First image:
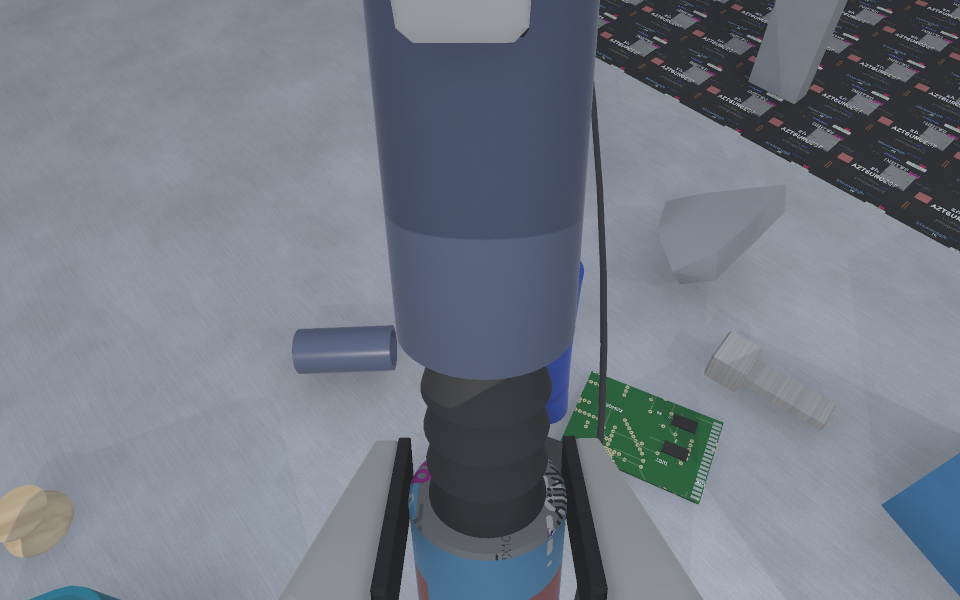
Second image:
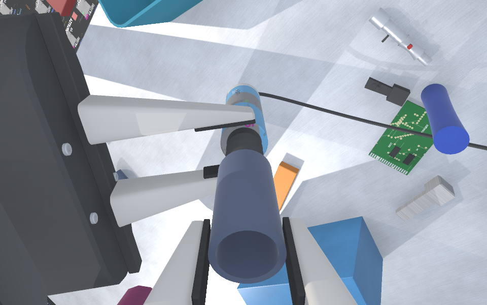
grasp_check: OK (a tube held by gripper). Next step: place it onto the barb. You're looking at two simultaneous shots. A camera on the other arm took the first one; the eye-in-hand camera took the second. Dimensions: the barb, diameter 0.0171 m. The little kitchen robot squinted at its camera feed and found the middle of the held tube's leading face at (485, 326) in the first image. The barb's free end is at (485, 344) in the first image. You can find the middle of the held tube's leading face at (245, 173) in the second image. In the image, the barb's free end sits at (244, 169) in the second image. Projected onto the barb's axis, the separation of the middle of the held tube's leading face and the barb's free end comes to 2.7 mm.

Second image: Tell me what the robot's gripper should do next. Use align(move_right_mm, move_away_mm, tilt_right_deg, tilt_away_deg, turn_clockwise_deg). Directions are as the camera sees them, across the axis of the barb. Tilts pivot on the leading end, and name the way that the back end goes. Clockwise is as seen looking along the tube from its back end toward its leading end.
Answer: align(0.0, 0.0, 0, 0, 0)
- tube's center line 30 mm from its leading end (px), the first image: (482, 69)
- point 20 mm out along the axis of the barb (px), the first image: (483, 192)
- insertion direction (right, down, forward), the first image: [0.02, 0.86, 0.51]
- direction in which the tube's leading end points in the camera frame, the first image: [0.02, 0.86, 0.51]
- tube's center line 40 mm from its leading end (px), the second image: (246, 242)
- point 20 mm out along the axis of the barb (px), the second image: (245, 197)
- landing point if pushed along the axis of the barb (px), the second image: (244, 169)
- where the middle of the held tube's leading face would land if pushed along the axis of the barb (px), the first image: (485, 344)
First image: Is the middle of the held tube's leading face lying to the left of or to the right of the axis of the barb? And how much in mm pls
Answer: 0.0 mm
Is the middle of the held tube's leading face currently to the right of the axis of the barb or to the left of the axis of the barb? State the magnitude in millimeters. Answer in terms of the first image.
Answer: 0.0 mm
